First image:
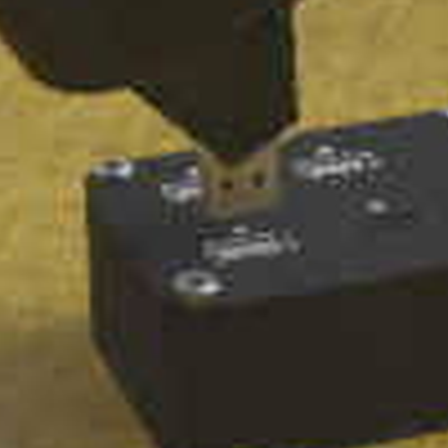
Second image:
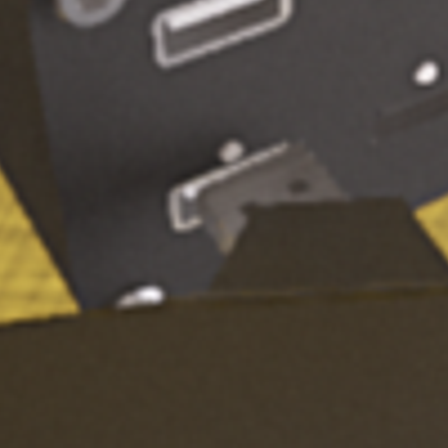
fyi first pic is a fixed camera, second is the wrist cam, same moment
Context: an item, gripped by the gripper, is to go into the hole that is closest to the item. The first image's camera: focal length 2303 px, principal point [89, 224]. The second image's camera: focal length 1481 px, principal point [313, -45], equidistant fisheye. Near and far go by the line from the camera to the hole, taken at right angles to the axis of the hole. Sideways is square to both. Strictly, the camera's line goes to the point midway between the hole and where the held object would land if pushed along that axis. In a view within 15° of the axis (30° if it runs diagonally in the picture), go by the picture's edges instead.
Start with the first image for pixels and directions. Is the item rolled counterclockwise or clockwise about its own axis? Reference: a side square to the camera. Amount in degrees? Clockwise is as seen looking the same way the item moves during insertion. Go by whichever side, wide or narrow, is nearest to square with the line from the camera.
Hard to tell from this view: probably between 5.0° counterclockwise and 33.0° counterclockwise. A closer look or another angle would help.
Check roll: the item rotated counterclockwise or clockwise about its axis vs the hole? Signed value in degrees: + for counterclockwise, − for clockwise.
2.7
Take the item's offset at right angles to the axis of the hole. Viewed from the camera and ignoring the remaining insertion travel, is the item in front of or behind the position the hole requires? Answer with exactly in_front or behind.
behind
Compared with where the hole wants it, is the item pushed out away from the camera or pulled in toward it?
Pushed out
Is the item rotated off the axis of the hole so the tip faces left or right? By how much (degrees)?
1.1° right
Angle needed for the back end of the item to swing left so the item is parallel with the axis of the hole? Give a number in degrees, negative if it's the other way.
-1.1
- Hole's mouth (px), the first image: [251, 246]
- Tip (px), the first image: [239, 209]
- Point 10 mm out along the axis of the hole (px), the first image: [250, 189]
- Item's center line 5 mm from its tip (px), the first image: [238, 181]
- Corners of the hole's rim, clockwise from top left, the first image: [207, 246], [283, 233], [294, 247], [218, 260]
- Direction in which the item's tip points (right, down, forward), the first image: [0.06, 0.91, 0.41]
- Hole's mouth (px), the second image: [232, 187]
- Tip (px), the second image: [249, 178]
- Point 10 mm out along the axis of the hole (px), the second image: [279, 251]
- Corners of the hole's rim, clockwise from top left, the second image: [175, 192], [285, 148], [286, 182], [179, 226]
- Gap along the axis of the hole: 4.1 mm
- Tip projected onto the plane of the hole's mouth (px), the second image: [230, 153]
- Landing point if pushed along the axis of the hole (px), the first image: [240, 232]
